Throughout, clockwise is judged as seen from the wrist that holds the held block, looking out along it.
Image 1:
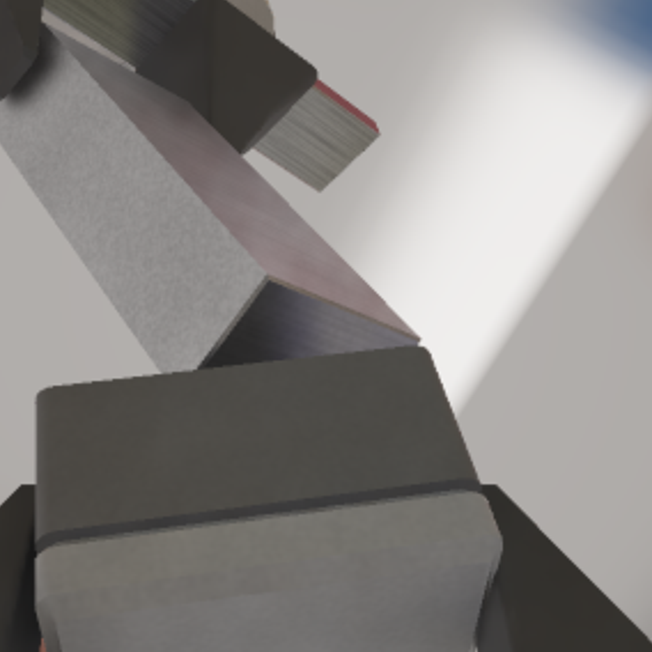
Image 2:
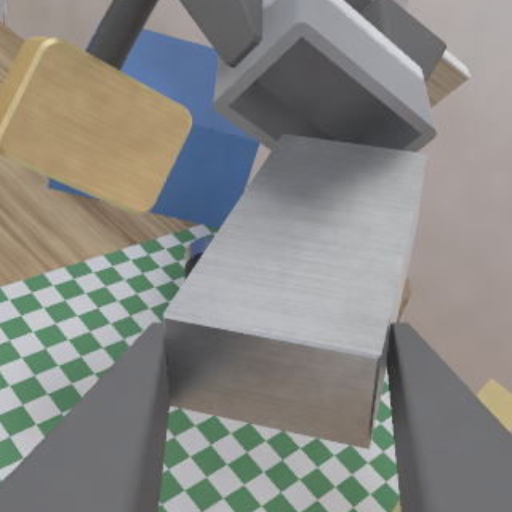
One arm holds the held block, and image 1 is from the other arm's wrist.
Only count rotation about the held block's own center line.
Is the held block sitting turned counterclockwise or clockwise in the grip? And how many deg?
clockwise, 2 degrees

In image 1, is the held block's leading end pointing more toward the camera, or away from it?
toward

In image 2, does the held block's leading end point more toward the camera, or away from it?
away
